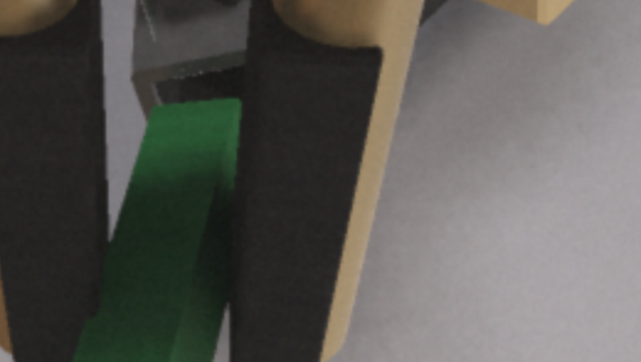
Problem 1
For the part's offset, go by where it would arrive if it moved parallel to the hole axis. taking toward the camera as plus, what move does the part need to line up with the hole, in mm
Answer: -1.8 mm
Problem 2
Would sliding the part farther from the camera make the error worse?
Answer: No
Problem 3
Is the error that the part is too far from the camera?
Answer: No
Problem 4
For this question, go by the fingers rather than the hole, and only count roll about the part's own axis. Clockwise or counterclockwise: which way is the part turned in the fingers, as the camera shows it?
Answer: counterclockwise
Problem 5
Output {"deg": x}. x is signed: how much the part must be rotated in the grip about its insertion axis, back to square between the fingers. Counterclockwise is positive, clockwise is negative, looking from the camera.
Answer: {"deg": -19}
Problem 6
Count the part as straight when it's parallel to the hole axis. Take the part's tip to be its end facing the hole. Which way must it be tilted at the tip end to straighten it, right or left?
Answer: left
